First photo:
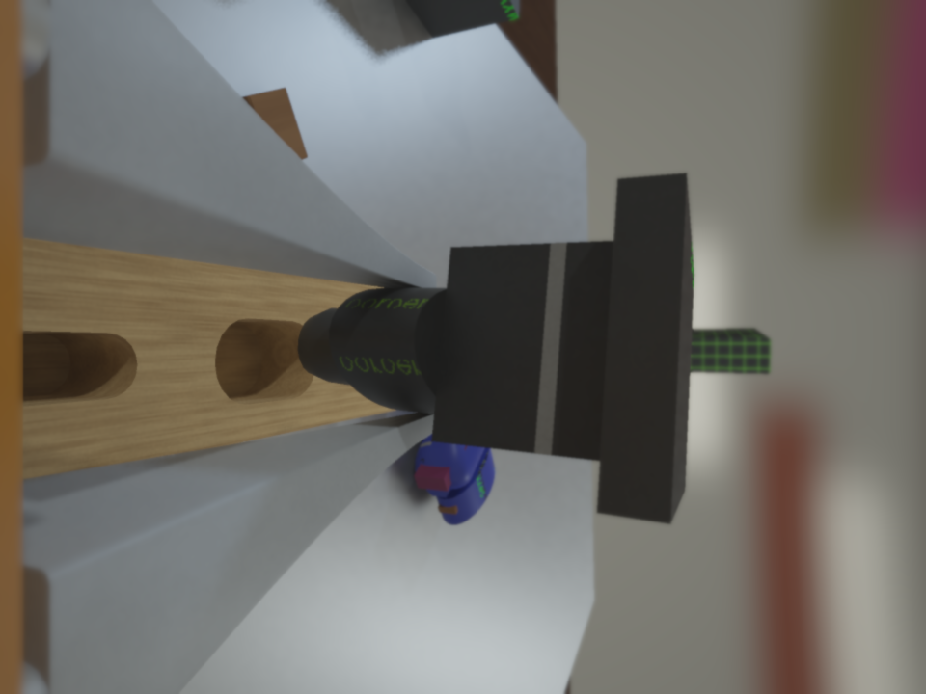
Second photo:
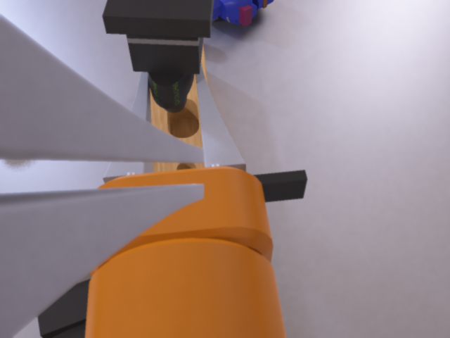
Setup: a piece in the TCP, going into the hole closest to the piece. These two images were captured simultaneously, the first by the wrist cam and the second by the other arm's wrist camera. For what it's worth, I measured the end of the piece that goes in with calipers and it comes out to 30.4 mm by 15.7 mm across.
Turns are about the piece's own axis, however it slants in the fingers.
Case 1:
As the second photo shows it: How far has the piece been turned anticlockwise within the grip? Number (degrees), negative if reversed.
-8.6
